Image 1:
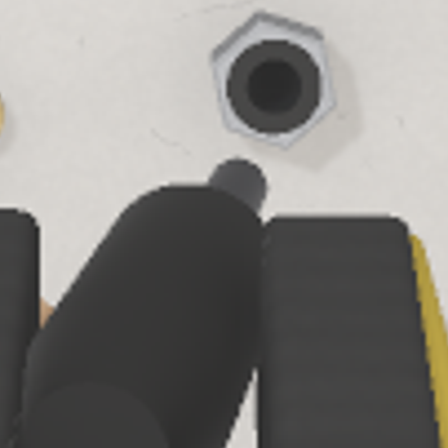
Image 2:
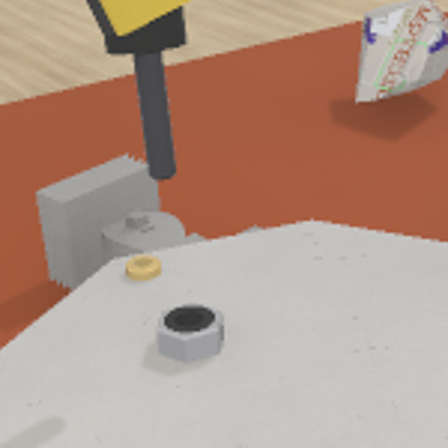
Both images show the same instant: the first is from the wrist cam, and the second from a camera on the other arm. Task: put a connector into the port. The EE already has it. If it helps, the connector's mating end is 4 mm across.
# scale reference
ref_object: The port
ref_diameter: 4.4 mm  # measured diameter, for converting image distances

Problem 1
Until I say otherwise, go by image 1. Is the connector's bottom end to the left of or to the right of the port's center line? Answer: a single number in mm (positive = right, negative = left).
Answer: -3.3

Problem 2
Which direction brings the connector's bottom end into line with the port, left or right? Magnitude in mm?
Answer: 3.3 mm right

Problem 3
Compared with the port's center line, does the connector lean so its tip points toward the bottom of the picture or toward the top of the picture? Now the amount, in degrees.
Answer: 0.0°

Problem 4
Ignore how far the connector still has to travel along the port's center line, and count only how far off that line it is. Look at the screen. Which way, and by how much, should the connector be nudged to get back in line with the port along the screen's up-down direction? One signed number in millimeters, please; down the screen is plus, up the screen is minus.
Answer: -1.3 mm

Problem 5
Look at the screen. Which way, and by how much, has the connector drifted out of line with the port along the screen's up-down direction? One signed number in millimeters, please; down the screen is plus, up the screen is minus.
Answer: +1.3 mm

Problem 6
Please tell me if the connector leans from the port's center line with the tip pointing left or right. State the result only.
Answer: right

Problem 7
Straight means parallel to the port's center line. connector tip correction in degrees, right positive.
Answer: -10.5
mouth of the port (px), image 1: [274, 86]
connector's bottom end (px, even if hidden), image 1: [239, 184]
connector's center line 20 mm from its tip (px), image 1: [185, 286]
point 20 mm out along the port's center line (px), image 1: [286, 159]
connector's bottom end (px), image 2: [163, 177]
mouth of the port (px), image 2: [189, 319]
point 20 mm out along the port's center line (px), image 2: [177, 195]
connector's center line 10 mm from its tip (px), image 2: [154, 106]
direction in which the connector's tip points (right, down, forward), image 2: [0.10, 0.94, 0.32]
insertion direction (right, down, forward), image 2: [0.06, 0.88, 0.48]
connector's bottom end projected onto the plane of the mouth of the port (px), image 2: [176, 309]
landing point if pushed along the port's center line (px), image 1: [233, 102]

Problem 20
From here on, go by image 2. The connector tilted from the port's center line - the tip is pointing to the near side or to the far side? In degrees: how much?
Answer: 10.4° to the near side

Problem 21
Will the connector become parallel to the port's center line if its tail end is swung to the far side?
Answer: no

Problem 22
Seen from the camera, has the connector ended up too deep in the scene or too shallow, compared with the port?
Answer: Too deep

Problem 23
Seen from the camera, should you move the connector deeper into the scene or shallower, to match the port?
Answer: Shallower
